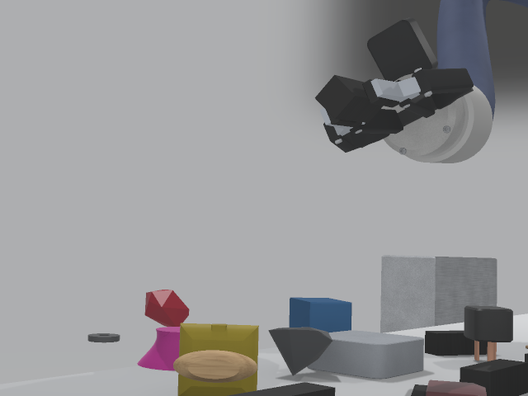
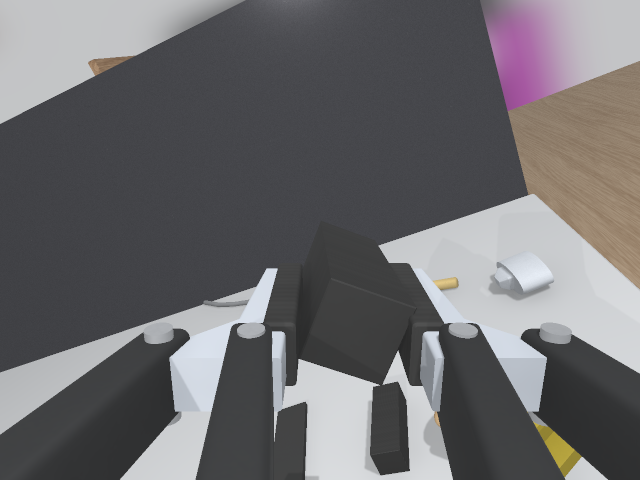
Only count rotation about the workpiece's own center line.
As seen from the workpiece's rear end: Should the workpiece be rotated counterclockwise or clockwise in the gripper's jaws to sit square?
Counterclockwise
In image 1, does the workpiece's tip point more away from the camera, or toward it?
Toward
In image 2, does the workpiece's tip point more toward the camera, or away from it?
Away
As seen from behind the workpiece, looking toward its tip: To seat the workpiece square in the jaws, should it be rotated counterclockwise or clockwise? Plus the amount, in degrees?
Counterclockwise, 21 deg
